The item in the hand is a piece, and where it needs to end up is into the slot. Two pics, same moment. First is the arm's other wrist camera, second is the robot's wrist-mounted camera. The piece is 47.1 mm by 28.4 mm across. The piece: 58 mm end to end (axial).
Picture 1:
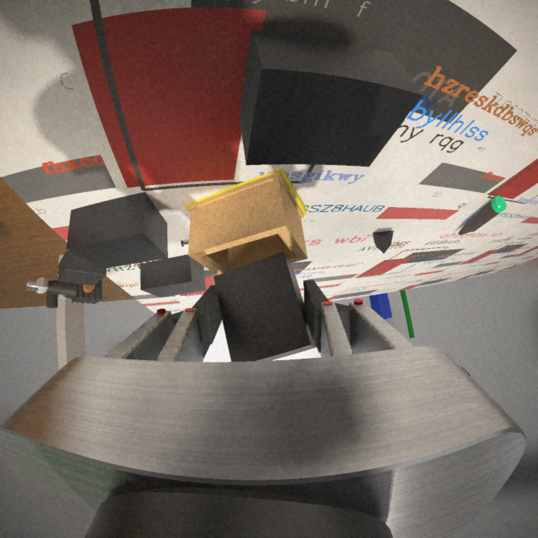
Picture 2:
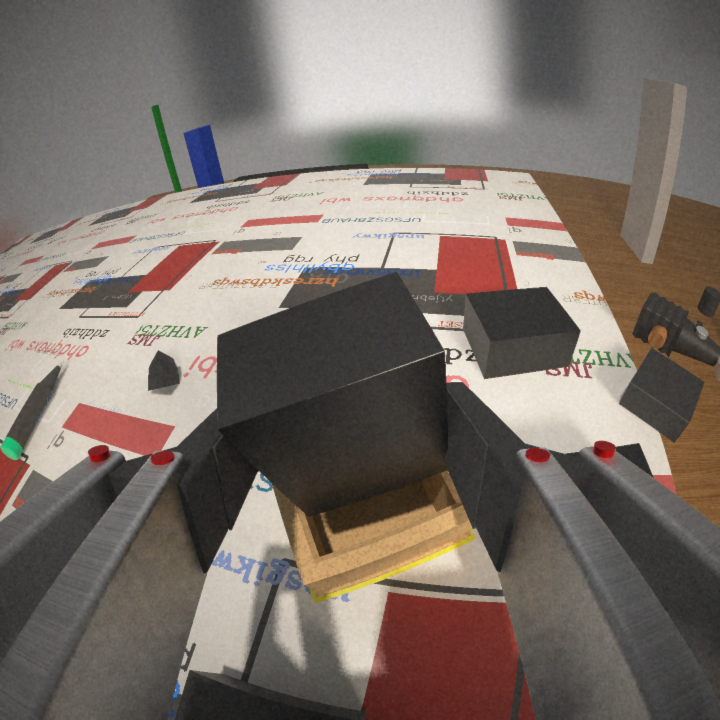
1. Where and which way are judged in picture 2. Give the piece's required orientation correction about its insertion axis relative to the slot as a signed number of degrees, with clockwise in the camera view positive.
-5°

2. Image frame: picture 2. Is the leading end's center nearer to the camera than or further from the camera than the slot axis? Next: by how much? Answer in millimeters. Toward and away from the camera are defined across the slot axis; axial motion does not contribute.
further, 9.7 mm

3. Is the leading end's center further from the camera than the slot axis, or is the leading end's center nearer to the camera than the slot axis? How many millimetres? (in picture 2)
further, 9.7 mm

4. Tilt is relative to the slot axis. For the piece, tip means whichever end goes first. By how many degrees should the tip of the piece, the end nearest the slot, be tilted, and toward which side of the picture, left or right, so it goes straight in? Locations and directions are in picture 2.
9° to the left

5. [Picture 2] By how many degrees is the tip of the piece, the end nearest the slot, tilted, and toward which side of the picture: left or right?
9° to the right

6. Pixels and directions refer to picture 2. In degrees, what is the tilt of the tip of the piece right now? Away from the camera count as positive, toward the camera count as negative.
-3°

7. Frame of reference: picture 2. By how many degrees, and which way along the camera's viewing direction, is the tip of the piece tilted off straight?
3° toward the camera

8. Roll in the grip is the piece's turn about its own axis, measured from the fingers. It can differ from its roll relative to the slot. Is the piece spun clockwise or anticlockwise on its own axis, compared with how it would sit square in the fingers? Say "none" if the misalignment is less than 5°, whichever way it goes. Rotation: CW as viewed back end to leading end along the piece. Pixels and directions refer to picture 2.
anticlockwise

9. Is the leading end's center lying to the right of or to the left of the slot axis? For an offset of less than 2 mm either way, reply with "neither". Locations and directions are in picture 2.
neither
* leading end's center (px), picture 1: (254, 271)
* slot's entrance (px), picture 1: (250, 256)
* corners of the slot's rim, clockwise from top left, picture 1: (204, 257), (277, 235), (293, 257), (228, 273)
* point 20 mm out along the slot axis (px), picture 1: (251, 286)
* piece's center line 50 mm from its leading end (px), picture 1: (273, 345)
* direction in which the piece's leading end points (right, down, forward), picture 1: [-0.24, -0.89, 0.38]
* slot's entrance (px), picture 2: (372, 490)
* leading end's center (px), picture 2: (366, 458)
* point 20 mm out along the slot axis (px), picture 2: (372, 468)
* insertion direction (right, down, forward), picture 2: [0.04, 0.62, 0.79]
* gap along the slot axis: 5.9 mm
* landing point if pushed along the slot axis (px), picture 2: (367, 464)
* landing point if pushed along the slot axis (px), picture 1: (254, 263)

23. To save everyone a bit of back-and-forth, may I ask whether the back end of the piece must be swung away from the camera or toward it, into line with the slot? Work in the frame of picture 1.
Toward

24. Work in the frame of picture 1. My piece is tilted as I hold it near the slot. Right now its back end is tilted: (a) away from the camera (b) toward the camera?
a
